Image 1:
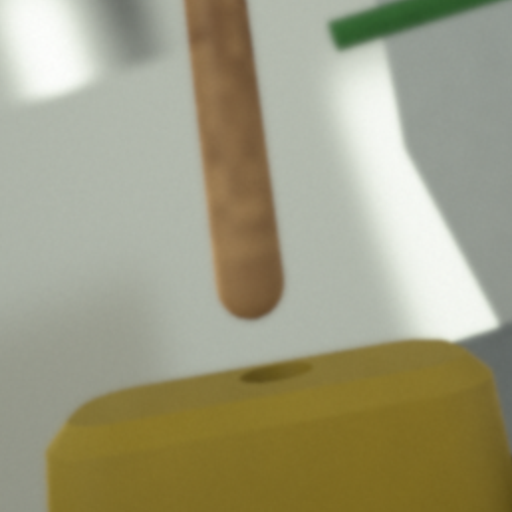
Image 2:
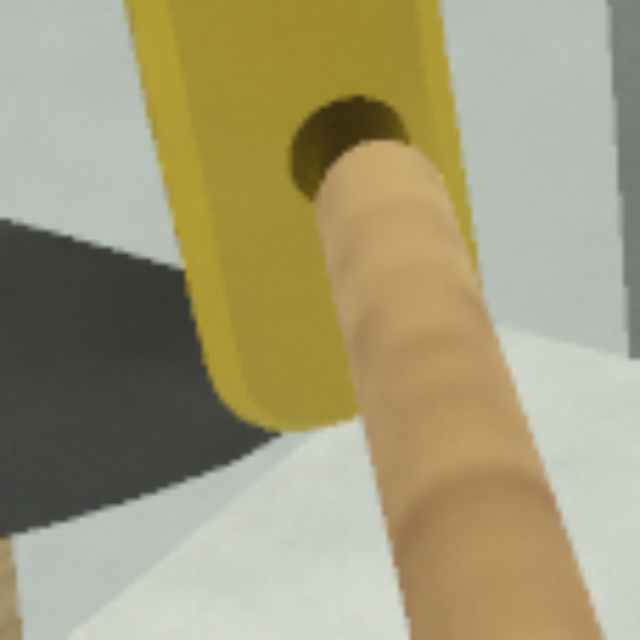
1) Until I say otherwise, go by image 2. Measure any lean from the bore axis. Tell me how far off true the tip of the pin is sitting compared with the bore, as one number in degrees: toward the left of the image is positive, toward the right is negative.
-5°
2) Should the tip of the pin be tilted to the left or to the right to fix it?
The tip should be tilted to the left.
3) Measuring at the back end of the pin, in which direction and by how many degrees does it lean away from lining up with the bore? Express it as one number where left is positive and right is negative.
+5°
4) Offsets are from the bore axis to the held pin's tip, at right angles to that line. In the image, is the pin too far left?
No
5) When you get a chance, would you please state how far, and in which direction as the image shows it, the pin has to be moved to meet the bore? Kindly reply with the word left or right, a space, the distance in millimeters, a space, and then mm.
left 0.8 mm
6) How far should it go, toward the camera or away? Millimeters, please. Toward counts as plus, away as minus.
-1.3 mm
